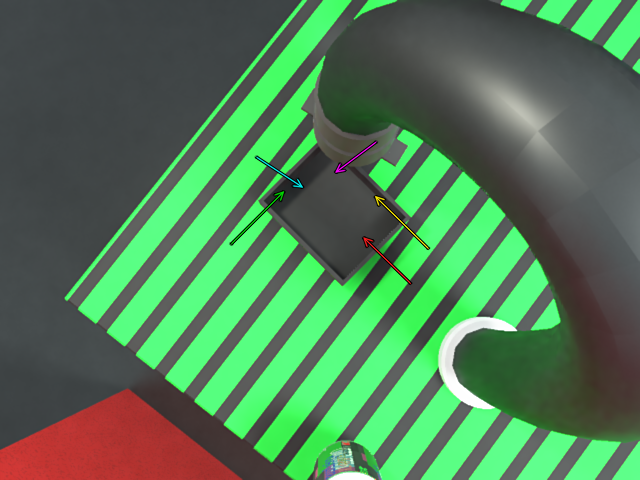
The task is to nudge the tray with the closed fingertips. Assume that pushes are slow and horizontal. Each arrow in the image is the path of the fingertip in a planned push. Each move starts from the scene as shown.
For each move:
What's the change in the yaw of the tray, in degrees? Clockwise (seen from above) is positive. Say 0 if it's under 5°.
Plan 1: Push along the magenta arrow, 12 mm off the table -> -15
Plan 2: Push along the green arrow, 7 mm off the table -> 22
